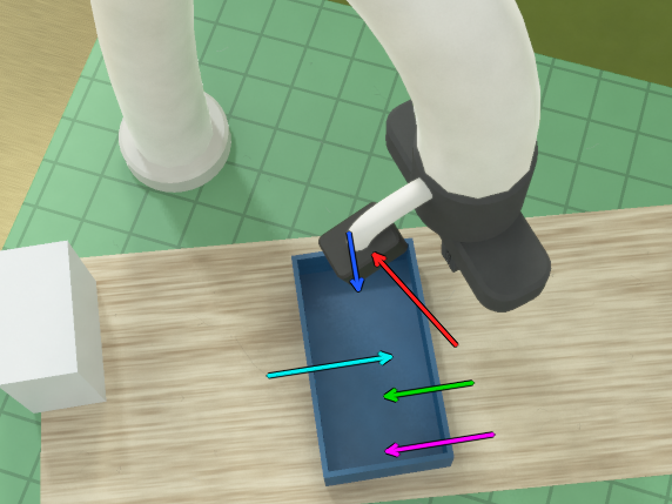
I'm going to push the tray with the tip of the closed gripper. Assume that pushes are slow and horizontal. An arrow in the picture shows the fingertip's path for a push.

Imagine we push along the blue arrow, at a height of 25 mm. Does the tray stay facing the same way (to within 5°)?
Yes.
